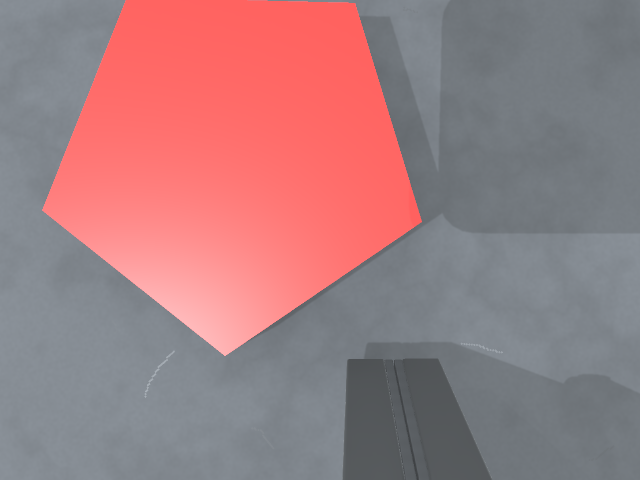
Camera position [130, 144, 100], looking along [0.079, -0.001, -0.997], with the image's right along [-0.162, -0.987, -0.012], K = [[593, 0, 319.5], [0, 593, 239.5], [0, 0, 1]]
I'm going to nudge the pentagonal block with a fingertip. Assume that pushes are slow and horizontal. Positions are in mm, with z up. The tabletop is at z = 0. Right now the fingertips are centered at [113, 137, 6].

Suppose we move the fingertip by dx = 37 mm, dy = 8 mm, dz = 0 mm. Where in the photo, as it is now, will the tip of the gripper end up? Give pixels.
[301, 166]

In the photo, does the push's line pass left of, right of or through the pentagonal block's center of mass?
Right of it

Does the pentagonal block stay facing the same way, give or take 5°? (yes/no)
no
